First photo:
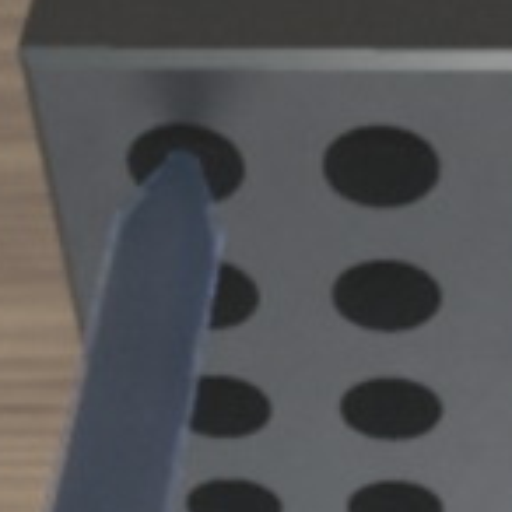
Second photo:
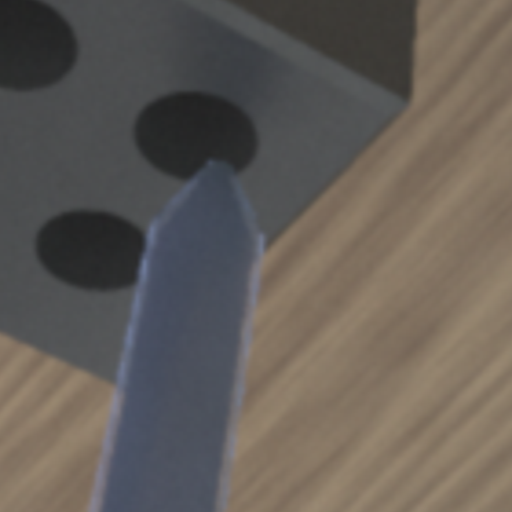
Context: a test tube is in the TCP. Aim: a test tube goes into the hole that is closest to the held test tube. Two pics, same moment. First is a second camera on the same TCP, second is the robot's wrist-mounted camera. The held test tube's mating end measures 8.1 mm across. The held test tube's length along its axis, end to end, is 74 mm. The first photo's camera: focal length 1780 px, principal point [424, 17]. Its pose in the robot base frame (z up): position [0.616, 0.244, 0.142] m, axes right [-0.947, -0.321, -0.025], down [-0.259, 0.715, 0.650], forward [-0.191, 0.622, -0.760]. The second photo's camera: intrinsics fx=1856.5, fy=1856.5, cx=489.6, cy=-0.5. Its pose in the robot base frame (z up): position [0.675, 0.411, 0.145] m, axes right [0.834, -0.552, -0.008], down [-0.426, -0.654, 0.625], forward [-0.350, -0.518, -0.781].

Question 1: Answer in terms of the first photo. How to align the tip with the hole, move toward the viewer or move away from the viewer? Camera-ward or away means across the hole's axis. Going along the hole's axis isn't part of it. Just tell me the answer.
away

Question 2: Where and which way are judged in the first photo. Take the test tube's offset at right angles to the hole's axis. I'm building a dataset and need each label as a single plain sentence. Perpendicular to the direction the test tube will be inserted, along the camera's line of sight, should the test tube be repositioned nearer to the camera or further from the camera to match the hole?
It should be repositioned further from the camera.

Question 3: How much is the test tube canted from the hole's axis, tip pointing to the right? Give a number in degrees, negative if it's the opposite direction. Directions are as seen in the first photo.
1.5

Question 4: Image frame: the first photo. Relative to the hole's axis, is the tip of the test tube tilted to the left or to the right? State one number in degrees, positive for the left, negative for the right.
-1.5

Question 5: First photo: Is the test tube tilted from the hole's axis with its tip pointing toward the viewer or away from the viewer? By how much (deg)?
toward, 1.3°

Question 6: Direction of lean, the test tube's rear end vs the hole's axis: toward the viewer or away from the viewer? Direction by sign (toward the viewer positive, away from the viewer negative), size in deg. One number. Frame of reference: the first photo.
-1.3
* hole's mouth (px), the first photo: [186, 165]
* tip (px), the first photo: [184, 159]
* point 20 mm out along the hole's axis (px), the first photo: [149, 371]
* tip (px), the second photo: [219, 170]
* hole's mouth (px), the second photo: [196, 137]
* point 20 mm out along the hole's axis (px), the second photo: [156, 345]
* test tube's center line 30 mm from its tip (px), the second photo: [160, 499]
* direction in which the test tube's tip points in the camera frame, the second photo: [0.00, -0.60, 0.80]
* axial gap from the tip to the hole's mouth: 1.7 mm
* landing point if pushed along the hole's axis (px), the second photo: [221, 154]
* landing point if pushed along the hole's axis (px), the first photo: [186, 143]

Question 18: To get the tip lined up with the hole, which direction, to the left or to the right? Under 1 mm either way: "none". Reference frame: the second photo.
left
